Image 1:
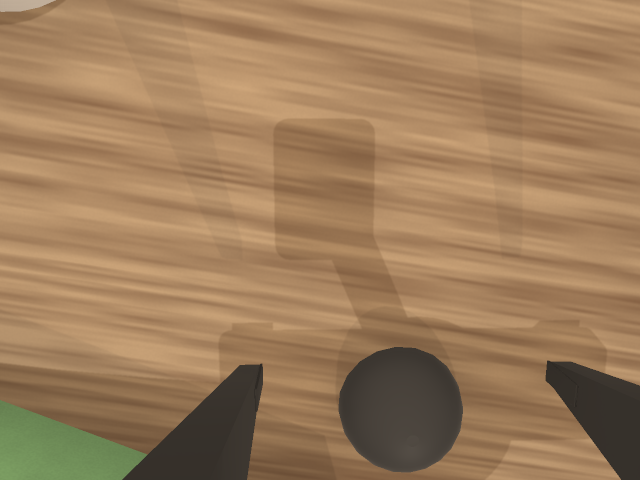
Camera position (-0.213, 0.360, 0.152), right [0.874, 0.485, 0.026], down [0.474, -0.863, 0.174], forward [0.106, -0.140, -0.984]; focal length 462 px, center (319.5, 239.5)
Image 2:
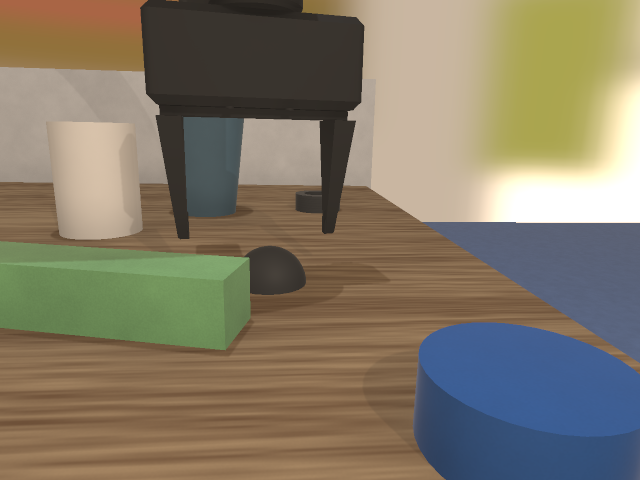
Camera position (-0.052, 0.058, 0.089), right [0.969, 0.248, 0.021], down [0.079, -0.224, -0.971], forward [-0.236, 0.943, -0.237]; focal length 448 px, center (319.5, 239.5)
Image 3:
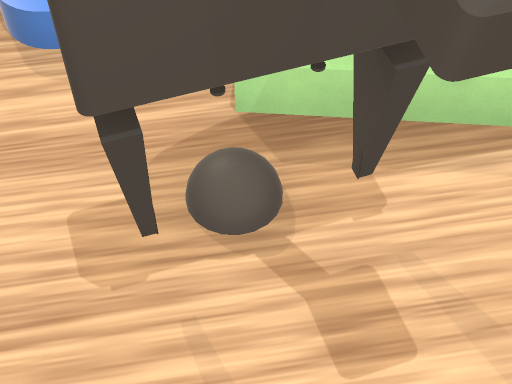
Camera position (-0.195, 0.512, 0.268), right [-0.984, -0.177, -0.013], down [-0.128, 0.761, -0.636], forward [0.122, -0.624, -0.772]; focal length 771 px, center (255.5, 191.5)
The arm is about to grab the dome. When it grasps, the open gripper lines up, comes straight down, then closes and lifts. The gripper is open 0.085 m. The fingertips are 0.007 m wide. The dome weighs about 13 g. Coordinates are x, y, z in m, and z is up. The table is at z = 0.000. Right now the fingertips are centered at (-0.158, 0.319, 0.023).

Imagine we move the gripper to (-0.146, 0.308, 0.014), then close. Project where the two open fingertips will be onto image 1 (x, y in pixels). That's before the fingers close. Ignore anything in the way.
(282, 404) and (542, 401)

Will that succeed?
No
